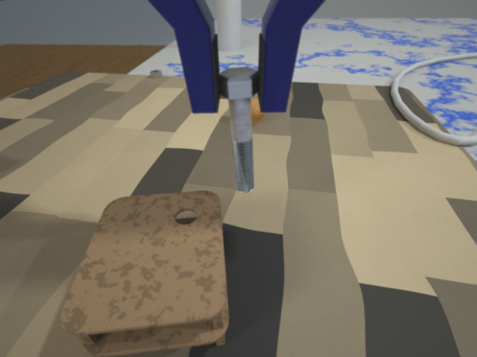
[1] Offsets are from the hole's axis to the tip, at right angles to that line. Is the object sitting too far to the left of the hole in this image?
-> No

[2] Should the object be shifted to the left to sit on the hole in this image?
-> Yes

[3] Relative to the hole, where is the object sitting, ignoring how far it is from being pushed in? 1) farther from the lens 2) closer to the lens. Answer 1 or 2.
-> 1

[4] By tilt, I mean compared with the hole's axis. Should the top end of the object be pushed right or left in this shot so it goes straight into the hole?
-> Right.

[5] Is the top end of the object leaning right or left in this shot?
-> Left.
